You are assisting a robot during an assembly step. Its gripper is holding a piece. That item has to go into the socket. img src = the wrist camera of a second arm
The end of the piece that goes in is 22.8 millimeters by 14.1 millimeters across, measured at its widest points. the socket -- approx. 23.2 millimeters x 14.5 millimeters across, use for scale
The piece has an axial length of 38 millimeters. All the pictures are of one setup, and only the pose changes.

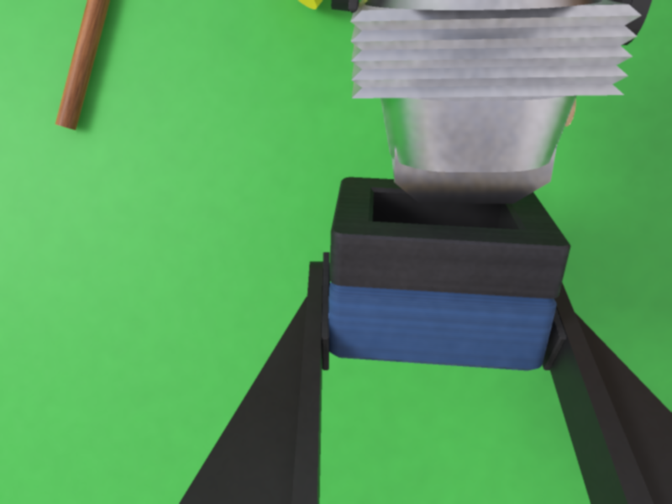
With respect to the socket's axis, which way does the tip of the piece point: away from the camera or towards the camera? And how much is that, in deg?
away, 2 degrees
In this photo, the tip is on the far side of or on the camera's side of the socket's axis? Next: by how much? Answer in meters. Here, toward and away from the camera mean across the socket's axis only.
camera's side, 0.0013 m
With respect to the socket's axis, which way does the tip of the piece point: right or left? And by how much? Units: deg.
right, 2 degrees
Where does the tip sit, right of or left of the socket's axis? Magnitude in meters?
right, 0.0030 m
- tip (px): (462, 192)
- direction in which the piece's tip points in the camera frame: [0.03, 0.88, 0.48]
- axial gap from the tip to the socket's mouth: 0.0033 m

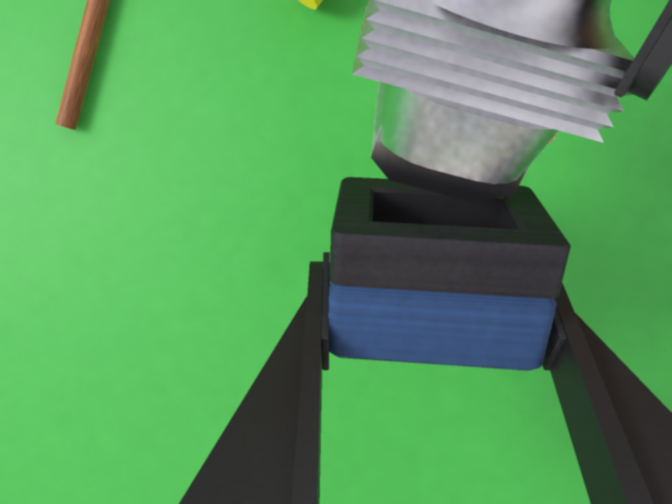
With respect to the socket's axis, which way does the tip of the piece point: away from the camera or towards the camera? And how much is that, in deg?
away, 12 degrees
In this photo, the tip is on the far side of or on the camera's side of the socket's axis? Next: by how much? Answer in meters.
far side, 0.0012 m
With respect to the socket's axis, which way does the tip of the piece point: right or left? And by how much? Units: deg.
left, 14 degrees
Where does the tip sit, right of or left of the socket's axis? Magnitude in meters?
left, 0.0024 m
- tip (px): (431, 176)
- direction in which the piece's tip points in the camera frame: [-0.23, 0.73, 0.64]
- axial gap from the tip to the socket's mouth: 0.0047 m
